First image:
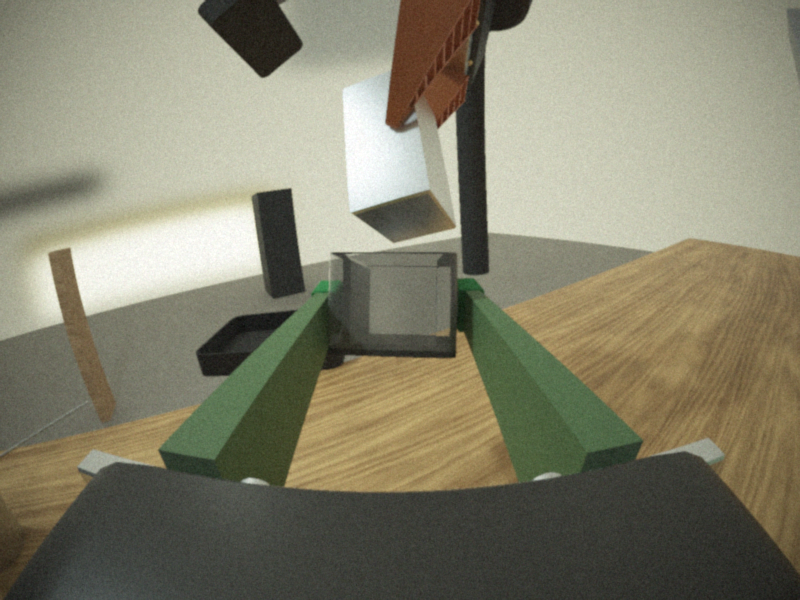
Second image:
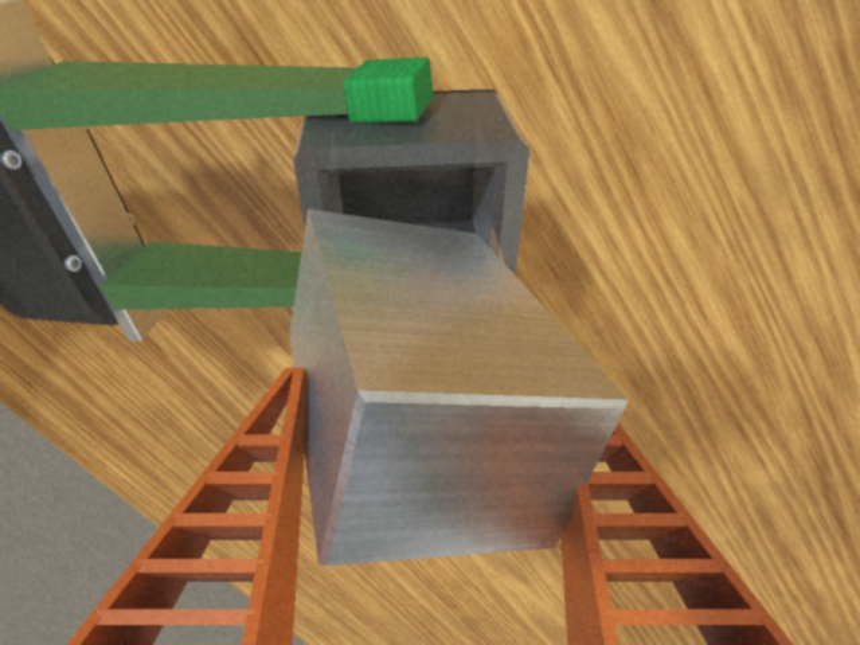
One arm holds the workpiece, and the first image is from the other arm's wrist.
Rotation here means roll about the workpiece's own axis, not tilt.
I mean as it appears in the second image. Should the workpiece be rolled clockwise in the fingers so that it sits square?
No

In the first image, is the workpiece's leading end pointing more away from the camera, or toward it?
Toward
